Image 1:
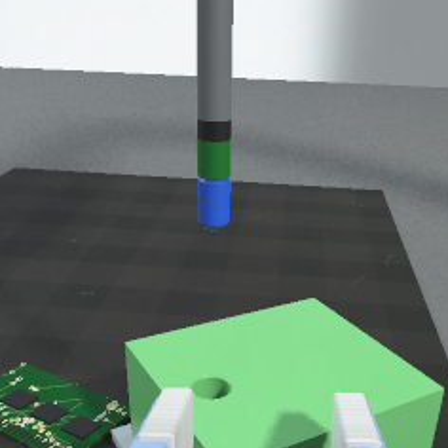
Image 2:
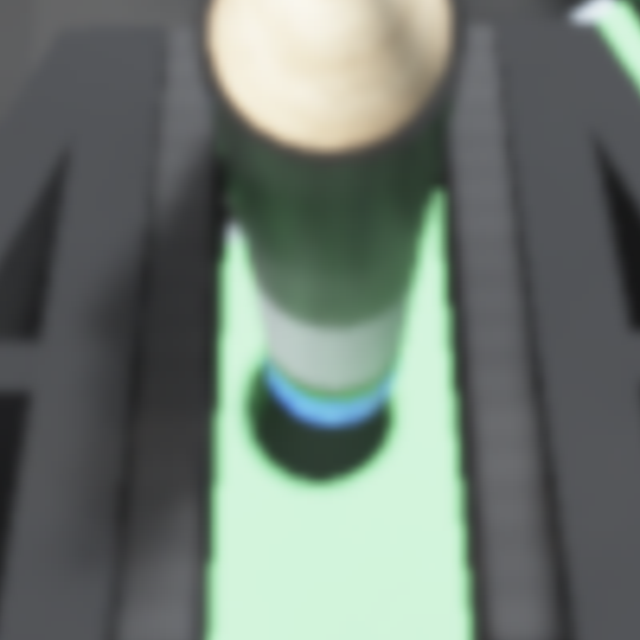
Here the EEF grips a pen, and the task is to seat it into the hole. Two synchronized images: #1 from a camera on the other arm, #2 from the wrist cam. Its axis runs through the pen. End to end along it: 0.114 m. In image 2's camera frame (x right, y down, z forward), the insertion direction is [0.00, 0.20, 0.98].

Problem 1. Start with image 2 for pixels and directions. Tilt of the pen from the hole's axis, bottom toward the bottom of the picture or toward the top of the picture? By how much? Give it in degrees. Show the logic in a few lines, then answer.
Bottom at (334, 355)
50 mm back along its center line: (333, 246)
If it were straight, that would be at (332, 246)
The difference has a component of 0.0 px toward the bottom of the picture
At about 24.98 px/mm, that's 0.0 / 24.98 = 0.0 mm
Its tail end leans asin(0.0 / 50) = 0° that way
Answer: 0 degrees
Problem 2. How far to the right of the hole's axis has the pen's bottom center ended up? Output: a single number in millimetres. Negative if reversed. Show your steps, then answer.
Bottom at (334, 355), hole at (320, 407)
Gap along the axis ≈ 44.2 mm
Pushed straight in, it lands at (335, 413)
Its miss has a component of 14.6 px to the right
Scale that way ≈ 15.14 px/mm
Offset = 14.6 / 15.14 = 1.0 mm
Answer: +1.0
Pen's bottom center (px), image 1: (213, 224)
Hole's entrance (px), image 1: (211, 386)
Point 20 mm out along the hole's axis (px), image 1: (211, 319)
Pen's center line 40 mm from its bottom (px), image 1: (214, 31)
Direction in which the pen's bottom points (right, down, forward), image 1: [-0.05, 0.88, 0.48]
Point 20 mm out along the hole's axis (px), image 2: (319, 383)
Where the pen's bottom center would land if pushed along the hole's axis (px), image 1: (213, 384)
